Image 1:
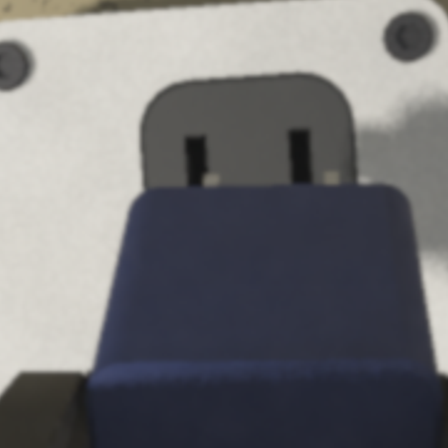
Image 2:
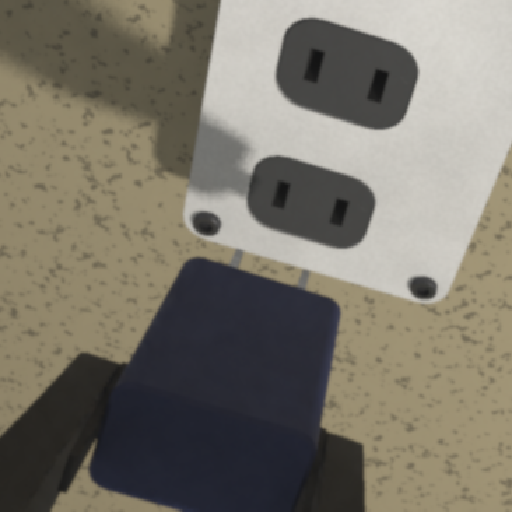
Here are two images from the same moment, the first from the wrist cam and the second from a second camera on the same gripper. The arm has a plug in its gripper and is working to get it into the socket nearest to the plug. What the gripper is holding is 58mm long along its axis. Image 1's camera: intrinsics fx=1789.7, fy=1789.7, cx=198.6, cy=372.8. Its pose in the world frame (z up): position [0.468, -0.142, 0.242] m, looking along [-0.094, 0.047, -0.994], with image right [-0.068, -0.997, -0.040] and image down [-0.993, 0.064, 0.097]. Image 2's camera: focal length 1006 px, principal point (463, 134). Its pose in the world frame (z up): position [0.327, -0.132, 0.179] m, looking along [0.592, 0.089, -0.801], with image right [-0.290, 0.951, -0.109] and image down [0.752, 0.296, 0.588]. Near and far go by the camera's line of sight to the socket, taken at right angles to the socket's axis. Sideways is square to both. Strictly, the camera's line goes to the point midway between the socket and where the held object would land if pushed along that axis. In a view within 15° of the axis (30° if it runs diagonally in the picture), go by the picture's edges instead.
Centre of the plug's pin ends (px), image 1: (272, 199)
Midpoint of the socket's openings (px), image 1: (248, 163)
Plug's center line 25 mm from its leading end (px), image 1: (269, 292)
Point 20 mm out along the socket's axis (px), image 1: (246, 159)
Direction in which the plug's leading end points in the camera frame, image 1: [0.05, -0.44, 0.90]
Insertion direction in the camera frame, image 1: [0.04, -0.10, 0.99]
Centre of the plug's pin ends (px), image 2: (268, 273)
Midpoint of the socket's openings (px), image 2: (310, 203)
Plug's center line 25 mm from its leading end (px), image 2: (245, 339)
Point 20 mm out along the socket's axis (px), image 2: (286, 269)
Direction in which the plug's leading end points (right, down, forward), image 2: [-0.03, -0.30, 0.95]
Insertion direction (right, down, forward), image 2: [0.11, -0.59, 0.80]
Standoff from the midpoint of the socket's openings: 26 mm
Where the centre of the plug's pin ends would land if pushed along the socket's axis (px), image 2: (302, 184)
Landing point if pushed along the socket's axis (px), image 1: (272, 199)
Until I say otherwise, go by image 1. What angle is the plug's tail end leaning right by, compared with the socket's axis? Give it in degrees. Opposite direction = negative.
-1
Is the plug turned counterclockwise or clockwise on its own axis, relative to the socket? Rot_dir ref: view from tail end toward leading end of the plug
Clockwise
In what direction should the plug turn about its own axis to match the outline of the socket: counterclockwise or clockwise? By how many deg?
Counterclockwise, 3 degrees
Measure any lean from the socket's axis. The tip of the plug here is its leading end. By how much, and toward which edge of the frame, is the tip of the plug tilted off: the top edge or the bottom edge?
21° toward the top edge
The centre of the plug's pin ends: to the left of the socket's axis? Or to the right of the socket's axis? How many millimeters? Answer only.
Right, 3 mm
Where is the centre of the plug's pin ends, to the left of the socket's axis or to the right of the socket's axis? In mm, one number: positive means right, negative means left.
3
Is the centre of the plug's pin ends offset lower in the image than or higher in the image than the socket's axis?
Lower
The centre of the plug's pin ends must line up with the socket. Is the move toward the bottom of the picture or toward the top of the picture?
Up
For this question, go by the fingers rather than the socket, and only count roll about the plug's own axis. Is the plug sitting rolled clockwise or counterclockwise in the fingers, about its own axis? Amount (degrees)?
Counterclockwise, 1 degree
